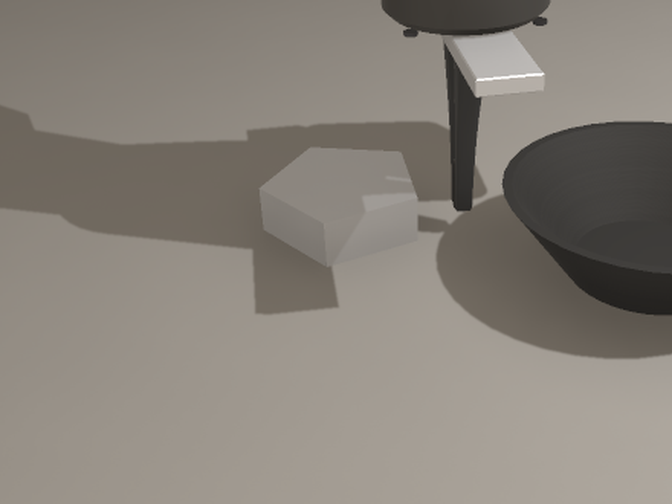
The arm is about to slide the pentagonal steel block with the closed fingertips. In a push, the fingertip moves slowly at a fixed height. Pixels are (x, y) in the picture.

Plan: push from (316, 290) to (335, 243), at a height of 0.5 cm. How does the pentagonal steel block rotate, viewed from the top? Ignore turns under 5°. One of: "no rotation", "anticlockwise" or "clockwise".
no rotation

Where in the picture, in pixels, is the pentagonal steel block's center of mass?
(343, 201)

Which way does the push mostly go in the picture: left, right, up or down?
up
